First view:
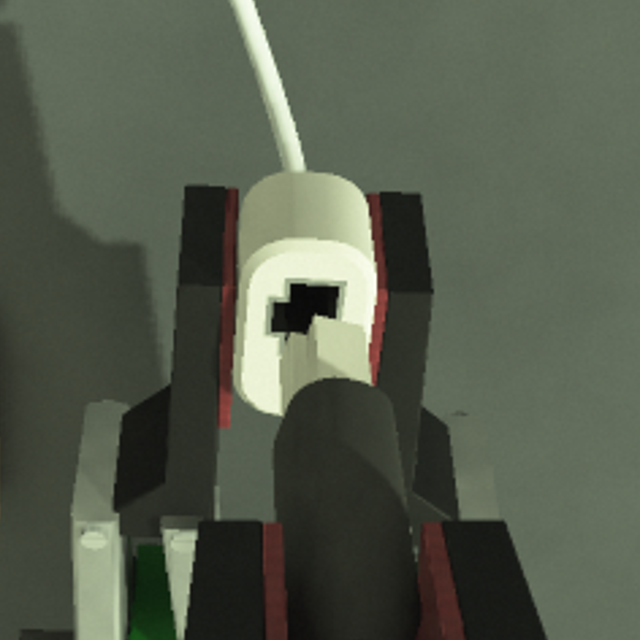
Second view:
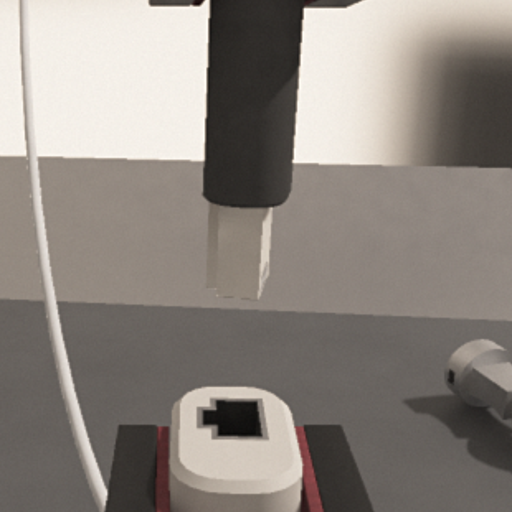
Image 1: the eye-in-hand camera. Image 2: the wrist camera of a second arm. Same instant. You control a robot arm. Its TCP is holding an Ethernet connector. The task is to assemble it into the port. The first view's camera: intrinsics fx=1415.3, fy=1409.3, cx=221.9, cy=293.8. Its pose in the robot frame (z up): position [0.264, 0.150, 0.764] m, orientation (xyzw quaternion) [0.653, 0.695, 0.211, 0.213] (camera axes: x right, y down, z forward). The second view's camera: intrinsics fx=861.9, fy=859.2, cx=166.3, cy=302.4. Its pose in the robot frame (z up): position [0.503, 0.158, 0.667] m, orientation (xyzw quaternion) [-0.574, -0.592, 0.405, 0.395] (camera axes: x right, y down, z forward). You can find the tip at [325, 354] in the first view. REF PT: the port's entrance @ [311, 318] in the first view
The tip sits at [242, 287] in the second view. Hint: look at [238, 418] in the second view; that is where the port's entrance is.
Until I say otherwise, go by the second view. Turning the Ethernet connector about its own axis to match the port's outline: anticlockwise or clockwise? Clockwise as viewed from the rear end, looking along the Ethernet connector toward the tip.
anticlockwise

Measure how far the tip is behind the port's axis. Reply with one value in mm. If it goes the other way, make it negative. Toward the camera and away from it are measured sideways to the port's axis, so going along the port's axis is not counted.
8.2

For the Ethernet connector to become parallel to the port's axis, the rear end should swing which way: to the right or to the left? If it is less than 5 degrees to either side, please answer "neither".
neither
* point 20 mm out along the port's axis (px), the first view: [316, 407]
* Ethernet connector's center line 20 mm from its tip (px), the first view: [334, 458]
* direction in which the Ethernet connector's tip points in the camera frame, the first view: [0.01, -0.57, 0.82]
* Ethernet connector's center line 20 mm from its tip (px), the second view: [249, 163]
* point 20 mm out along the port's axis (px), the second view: [242, 300]
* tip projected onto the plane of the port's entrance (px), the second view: [238, 394]
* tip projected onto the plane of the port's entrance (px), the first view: [320, 271]
